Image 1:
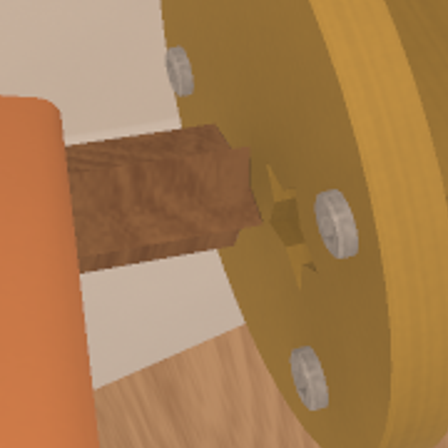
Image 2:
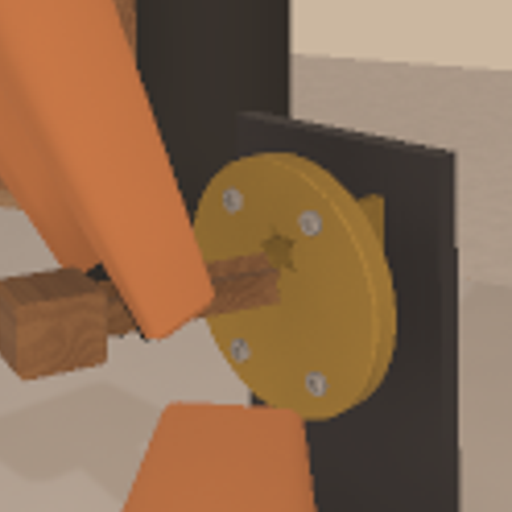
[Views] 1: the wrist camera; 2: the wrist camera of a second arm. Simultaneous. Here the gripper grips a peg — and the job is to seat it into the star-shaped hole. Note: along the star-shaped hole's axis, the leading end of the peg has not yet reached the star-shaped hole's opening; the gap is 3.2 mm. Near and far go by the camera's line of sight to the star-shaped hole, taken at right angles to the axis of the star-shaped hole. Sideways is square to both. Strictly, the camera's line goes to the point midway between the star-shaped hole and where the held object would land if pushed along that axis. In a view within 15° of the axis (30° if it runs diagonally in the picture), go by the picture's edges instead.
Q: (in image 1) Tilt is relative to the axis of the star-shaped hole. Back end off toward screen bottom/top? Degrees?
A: Toward screen top, 3°
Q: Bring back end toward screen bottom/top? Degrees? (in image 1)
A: Toward screen bottom, 3°
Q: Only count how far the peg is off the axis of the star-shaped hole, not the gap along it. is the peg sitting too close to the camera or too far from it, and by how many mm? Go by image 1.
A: too far from the camera, 3.0 mm
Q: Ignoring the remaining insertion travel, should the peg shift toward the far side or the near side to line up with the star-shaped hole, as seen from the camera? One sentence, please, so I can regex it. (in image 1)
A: It should shift toward the near side.
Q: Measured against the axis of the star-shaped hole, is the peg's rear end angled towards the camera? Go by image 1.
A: yes
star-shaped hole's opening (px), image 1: (289, 226)
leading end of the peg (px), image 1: (235, 183)
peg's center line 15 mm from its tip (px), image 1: (95, 207)
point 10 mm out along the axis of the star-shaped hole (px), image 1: (190, 251)
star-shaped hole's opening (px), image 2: (278, 250)
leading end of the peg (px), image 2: (269, 279)
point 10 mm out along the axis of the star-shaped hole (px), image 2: (244, 262)
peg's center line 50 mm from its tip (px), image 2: (51, 321)
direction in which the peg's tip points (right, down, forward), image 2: [0.87, -0.08, 0.49]
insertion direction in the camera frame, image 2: [0.74, -0.16, 0.65]
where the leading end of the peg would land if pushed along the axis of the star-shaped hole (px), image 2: (280, 275)
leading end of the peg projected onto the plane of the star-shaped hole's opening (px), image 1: (265, 176)
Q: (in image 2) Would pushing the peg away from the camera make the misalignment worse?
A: Yes
